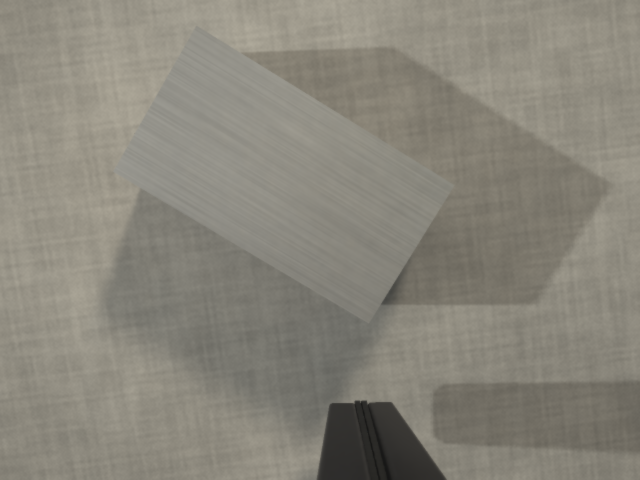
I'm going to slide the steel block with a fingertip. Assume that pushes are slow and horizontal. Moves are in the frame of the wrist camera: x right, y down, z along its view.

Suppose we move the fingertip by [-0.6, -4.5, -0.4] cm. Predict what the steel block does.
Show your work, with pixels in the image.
The push goes from [360, 432] to [337, 234].
In the image, it goes mostly up.
The center of mass is at [287, 180].
The push's line passes right of the center of mass.
Pushing up, right of the center of mass, turns it counterclockwise.
Answer: It slides, and turns counterclockwise by about 20° (seen from above).
